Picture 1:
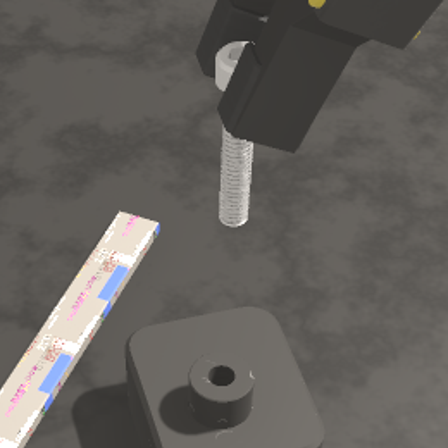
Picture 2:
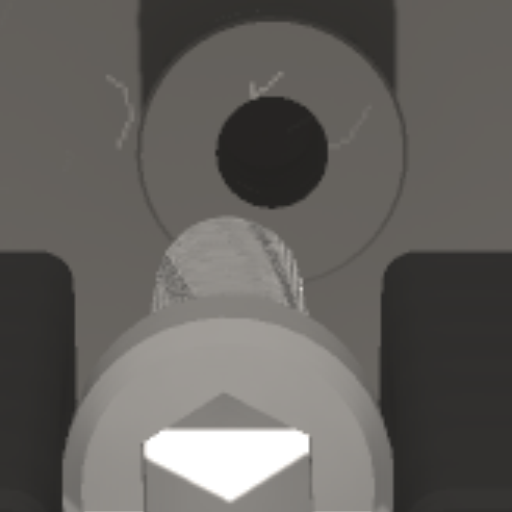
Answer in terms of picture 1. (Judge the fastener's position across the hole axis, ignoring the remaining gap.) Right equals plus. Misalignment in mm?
0.8 mm
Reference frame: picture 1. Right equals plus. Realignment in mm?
-0.8 mm
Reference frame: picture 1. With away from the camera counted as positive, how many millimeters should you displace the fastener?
3.5 mm
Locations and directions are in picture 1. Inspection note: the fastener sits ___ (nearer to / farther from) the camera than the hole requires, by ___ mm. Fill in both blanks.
Nearer to, 3.5 mm
